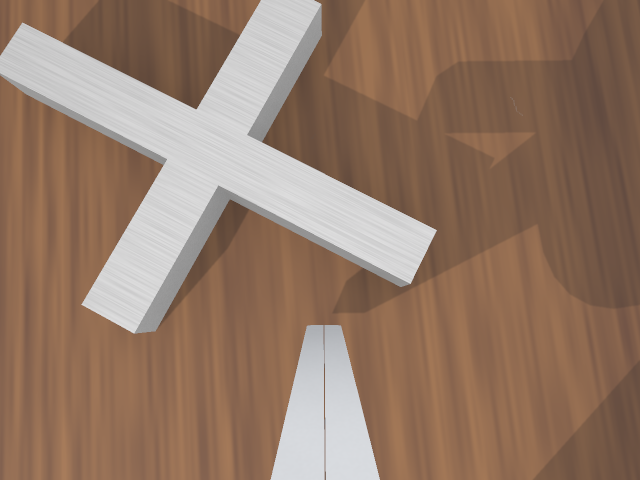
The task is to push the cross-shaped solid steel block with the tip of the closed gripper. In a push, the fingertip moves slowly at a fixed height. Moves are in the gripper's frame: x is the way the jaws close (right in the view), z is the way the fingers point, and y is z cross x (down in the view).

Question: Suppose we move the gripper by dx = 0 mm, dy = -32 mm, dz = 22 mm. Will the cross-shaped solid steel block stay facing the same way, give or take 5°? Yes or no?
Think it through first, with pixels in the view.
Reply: The push goes from [324, 331] to [322, 182].
In the view, it goes mostly up.
The center of mass is at [213, 156].
The push's line passes right of the center of mass.
Pushing up, right of the center of mass, turns it counterclockwise.
Answer: No

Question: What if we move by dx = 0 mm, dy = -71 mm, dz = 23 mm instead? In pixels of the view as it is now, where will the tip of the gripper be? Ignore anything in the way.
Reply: [321, 20]
